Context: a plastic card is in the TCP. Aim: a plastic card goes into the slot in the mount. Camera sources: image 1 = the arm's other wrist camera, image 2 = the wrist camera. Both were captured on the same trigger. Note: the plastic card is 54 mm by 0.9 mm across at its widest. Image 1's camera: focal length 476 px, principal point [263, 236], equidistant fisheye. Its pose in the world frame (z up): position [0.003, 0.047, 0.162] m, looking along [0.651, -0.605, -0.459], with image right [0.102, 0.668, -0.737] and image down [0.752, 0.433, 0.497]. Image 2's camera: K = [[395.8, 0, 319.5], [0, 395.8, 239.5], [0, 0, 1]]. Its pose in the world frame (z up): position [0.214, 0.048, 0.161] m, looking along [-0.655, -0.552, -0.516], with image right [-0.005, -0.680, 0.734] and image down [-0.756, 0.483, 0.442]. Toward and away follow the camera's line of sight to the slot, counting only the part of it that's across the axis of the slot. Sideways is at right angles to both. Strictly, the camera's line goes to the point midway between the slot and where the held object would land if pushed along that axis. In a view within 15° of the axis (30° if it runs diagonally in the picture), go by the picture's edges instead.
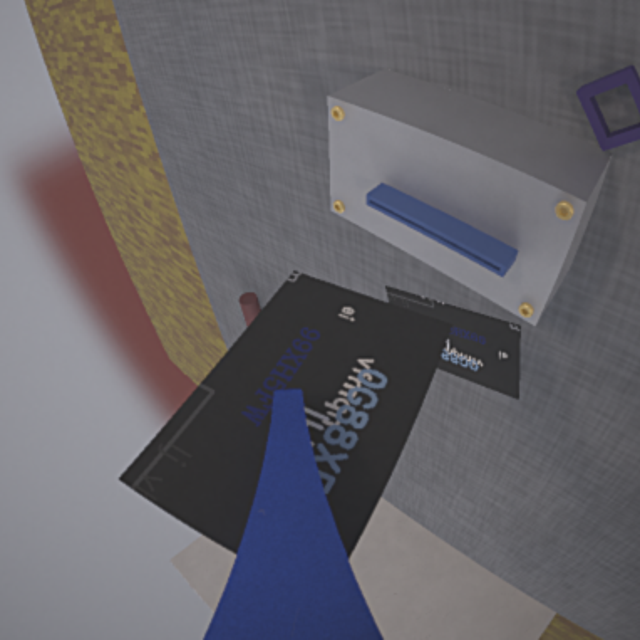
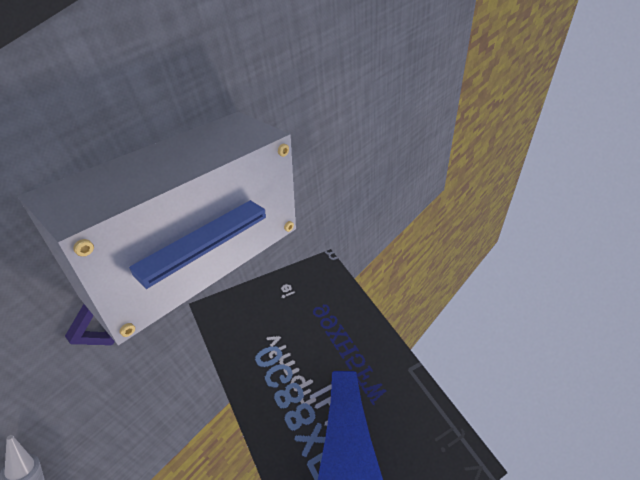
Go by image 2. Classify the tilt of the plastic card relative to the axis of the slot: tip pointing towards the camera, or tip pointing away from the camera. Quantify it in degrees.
away, 4°

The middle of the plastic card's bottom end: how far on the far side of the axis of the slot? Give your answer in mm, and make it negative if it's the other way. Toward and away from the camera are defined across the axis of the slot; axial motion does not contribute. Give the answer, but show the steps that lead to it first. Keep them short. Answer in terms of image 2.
Image 2: tip at [265, 274], slot at [211, 245]
Image 1: tip at [370, 297], slot at [431, 233]
Let g be the gap along the axis, d the offset away from image 2's camera, and s the offset downward in image 2
s ≈ -3.3 mm
In image 2 it looks 20.7 mm out along the axis: 0.73 g + 0.69 d + 0.01 s = 20.7
In image 1 it looks 27.2 mm out along the axis: 0.72 g - 0.38 d - 0.58 s = 27.2
Solving: g = 32.7 mm, d = -4.6 mm
Final answer: -4.6

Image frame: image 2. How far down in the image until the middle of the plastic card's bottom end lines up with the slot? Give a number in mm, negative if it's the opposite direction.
3.3

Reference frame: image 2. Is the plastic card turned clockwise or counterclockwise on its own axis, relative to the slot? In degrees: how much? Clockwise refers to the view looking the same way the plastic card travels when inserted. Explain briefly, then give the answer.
Across its tip, its midline runs from [192, 302] to [327, 250]
Matched to the slot, that would run from [192, 302] to [327, 250]
So it's rolled about 0°
Final answer: 0°
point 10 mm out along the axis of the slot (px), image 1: [415, 248]
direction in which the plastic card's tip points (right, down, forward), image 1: [0.51, -0.53, 0.68]
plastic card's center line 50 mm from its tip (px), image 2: [340, 398]
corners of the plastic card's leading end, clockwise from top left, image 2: [192, 301], [327, 249], [327, 251], [193, 303]
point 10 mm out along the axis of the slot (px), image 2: [226, 257]
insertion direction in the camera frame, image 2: [-0.73, -0.44, 0.52]
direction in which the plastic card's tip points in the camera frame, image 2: [-0.50, -0.64, 0.59]
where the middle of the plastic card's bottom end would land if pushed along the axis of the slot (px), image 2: [210, 234]
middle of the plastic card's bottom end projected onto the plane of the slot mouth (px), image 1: [427, 244]
